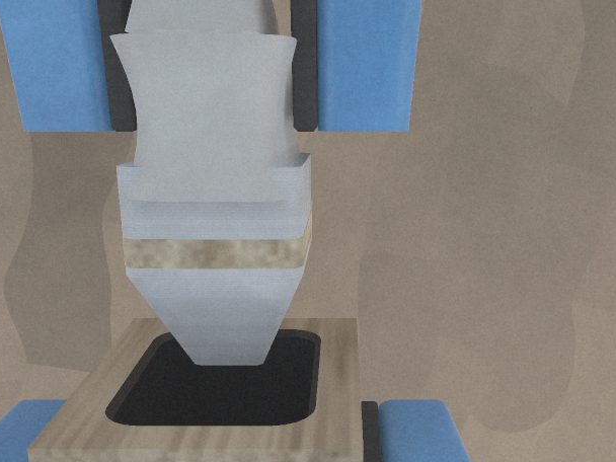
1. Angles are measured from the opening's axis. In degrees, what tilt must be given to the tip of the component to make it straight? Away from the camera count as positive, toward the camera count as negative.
+3°
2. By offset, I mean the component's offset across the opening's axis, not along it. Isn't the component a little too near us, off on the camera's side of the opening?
Yes
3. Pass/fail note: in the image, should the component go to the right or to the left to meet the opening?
To the left
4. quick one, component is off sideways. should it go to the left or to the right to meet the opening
to the left
